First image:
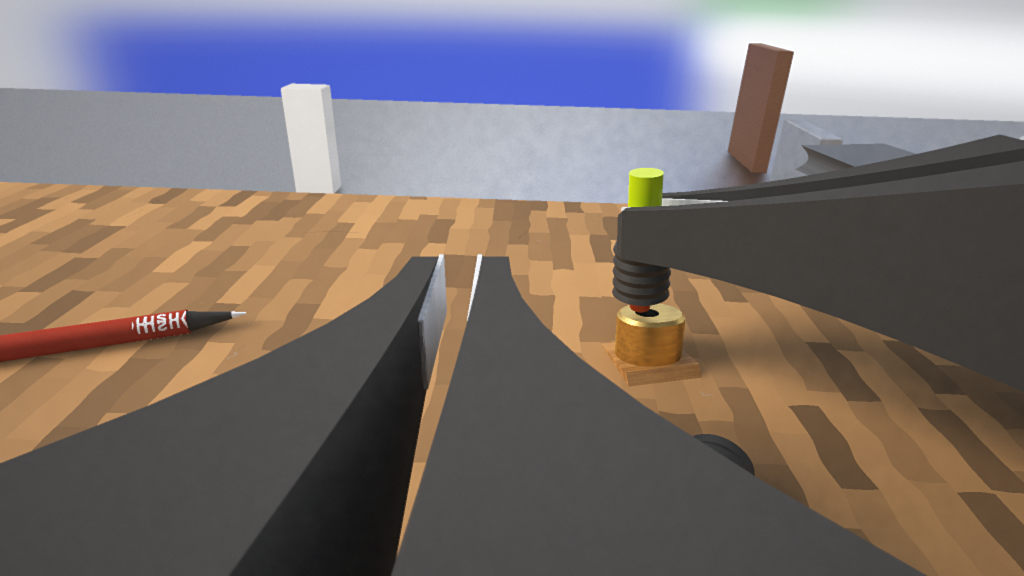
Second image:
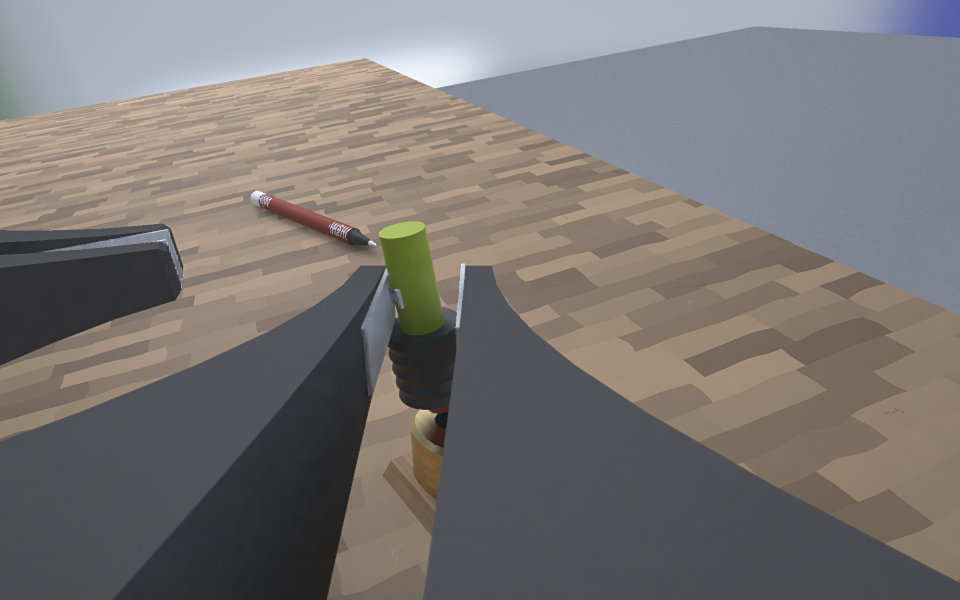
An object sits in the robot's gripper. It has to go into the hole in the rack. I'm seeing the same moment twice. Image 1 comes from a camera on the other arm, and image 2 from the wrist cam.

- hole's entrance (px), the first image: (647, 312)
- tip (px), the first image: (639, 307)
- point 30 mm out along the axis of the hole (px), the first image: (654, 218)
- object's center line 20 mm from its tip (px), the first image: (642, 248)
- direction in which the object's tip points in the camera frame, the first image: [0.06, 0.88, 0.47]
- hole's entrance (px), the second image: (450, 419)
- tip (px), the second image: (441, 405)
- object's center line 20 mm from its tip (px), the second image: (424, 329)
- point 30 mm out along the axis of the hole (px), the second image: (447, 299)
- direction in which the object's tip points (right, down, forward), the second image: [0.15, 0.89, 0.43]
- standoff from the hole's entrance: 2.3 mm
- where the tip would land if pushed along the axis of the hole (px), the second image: (441, 413)
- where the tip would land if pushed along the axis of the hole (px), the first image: (639, 314)
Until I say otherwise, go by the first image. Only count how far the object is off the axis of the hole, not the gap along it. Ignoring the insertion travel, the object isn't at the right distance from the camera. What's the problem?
It's too close to the camera.
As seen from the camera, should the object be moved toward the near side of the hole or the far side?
far
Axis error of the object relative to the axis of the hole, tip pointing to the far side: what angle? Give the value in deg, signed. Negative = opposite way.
9
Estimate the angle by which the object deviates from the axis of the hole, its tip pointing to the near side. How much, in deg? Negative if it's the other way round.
-9
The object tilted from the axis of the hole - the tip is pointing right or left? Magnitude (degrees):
right, 1 deg
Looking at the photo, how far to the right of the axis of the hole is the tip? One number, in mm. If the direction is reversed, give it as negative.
-2.3
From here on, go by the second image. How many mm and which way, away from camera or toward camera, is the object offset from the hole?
2.1 mm away from the camera.
